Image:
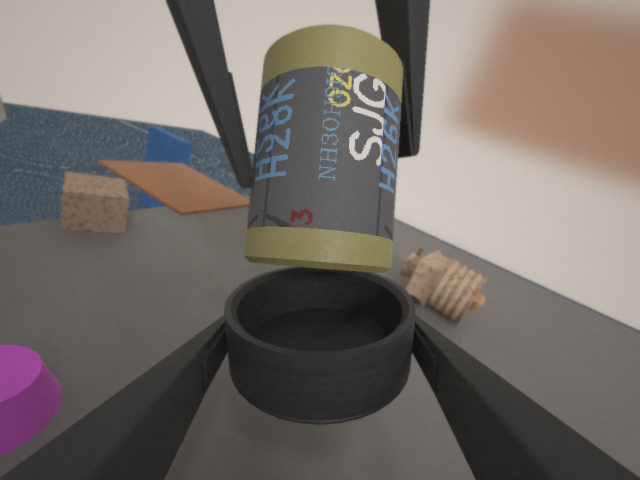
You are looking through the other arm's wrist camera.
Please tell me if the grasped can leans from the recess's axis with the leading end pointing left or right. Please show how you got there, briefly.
Leading end at [317, 267]
50 mm back along its center line: [327, 138]
If it were straight, that would be at [316, 126]
The difference has a component of 11.4 px right
At about 2.77 px/mm, that's 11.4 / 2.77 = 4.1 mm
Its rear end leans asin(4.1 / 50) = 5° that way, so its leading end points left
So: left

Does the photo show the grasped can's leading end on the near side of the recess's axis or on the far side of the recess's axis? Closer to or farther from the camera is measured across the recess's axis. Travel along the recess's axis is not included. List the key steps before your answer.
Leading end at [317, 267], recess at [319, 297]
Gap along the axis ≈ 10.6 mm
Pushed straight in, it lands at [317, 293]
Its miss has a component of 4.6 px to the far side
Scale that way ≈ 1.19 px/mm
Offset = 4.6 / 1.19 = 3.9 mm
So: far side

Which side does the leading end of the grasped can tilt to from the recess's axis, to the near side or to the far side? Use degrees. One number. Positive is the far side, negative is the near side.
-21
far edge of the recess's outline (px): [319, 267]
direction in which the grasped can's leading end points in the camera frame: [-0.08, 0.99, -0.08]
